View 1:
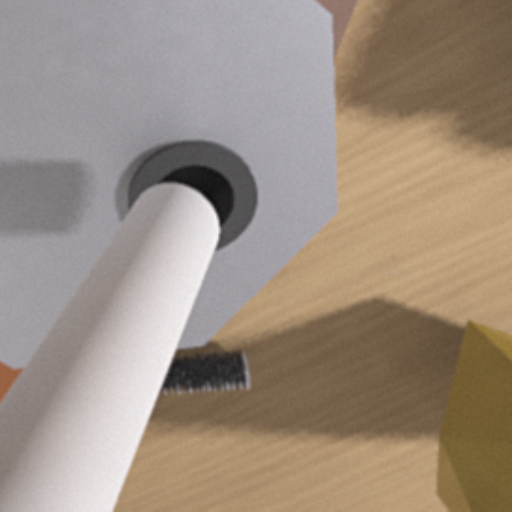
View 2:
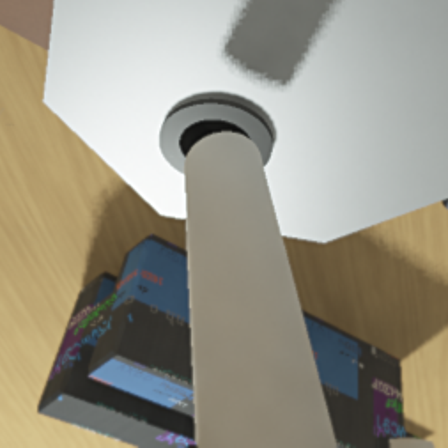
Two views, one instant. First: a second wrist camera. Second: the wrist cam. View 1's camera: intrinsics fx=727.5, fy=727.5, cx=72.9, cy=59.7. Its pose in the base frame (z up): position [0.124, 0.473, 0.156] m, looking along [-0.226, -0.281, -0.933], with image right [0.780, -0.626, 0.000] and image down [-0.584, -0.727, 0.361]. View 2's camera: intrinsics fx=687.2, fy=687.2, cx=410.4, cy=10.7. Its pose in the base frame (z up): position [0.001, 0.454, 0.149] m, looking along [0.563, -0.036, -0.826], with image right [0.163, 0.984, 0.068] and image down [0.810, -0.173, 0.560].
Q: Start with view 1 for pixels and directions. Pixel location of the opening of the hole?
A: (193, 201)
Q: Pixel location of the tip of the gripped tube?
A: (174, 224)
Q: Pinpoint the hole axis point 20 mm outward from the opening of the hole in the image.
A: (213, 272)
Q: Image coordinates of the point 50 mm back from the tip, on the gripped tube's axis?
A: (61, 440)
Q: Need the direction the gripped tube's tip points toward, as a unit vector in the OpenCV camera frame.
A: [0.36, -0.25, 0.90]
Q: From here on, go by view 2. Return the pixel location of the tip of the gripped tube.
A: (223, 166)
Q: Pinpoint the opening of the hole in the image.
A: (216, 145)
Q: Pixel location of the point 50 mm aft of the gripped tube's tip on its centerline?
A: (252, 357)
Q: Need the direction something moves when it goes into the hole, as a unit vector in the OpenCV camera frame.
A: [-0.07, -0.56, 0.83]
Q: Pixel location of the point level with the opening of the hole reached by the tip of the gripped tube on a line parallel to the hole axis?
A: (230, 133)
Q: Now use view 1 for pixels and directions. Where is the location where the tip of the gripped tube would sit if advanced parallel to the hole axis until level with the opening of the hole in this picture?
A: (168, 195)
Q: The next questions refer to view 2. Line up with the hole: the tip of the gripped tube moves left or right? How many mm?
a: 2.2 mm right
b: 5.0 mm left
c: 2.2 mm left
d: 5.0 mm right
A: c
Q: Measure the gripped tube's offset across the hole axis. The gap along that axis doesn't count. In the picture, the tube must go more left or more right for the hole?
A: More left
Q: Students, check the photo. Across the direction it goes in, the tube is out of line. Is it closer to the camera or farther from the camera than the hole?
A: Closer
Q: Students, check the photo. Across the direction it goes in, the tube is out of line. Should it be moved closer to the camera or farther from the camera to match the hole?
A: Farther
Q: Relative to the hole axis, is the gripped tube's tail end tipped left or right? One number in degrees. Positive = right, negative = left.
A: 9.6
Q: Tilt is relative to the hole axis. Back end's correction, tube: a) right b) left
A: b
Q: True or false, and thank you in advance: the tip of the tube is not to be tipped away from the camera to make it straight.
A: True
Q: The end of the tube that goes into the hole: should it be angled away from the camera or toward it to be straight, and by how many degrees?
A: Toward the camera, 19.8°
